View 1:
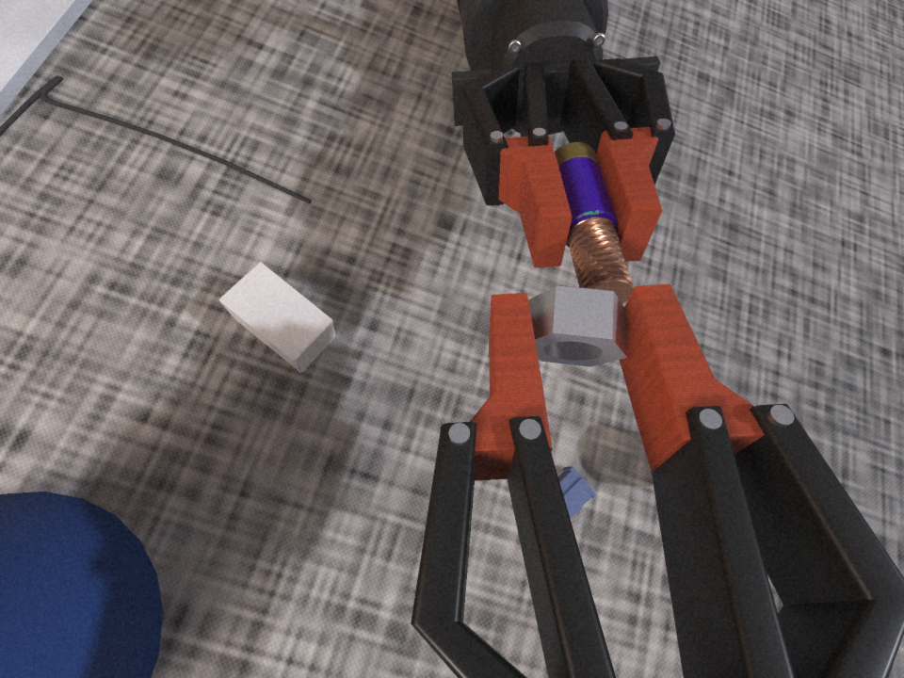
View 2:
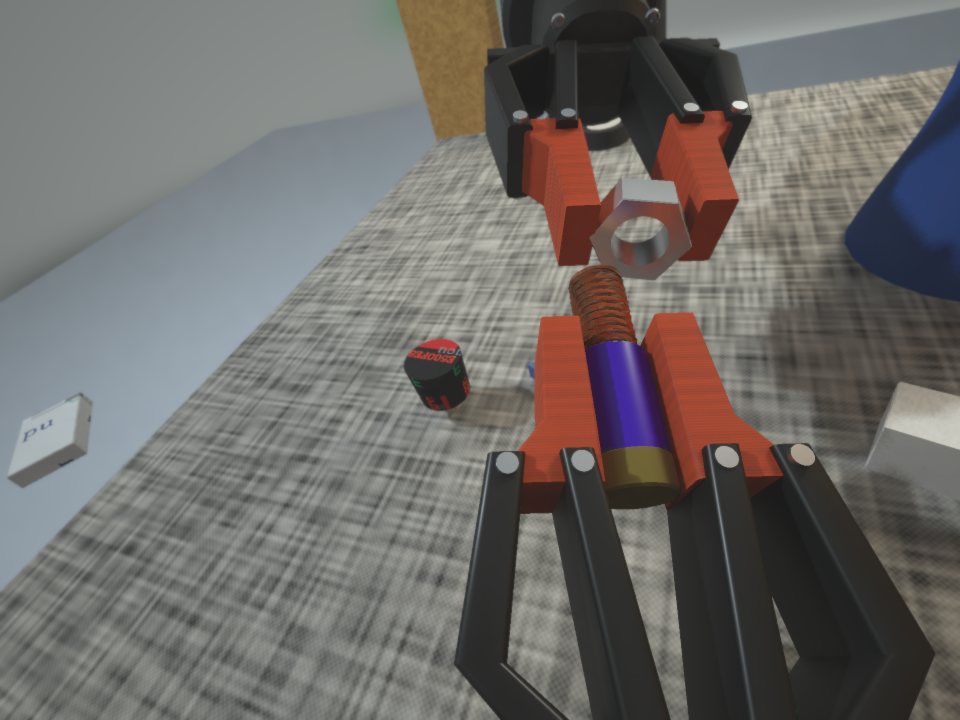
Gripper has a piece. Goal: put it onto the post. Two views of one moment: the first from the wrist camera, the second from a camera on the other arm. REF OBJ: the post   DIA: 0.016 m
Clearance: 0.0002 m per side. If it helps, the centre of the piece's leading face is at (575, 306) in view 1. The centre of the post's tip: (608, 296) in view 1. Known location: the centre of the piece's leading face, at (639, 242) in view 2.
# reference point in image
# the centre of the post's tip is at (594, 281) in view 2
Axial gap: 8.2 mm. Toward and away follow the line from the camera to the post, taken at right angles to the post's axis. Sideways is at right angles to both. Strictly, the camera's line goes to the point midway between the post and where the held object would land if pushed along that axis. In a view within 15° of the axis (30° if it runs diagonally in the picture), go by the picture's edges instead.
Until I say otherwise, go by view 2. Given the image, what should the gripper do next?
Swing the piece's tail end 6° to the left and 16° nearer to the camera, pivoting on its leading end. Shift the piece 1.47 cm to the left and 0.22 cm further from the camera. Then push it straight on.

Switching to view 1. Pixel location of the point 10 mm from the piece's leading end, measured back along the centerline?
(573, 339)

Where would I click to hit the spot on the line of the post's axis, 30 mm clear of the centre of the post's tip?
(633, 382)

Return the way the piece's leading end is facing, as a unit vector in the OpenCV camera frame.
[0.14, -0.94, 0.32]

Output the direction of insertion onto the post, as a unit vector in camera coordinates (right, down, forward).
[-0.04, -0.85, 0.53]

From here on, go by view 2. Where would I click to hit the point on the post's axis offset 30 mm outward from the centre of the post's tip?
(581, 212)

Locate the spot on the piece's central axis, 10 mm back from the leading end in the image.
(638, 225)

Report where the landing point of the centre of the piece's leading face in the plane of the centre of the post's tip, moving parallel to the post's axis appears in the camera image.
(645, 263)

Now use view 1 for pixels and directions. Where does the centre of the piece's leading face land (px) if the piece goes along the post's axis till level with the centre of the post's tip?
(570, 284)

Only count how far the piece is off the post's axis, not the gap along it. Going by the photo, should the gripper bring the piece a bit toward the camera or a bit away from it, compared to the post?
A bit away from the camera, 11.2 mm.

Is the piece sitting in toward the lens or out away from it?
in
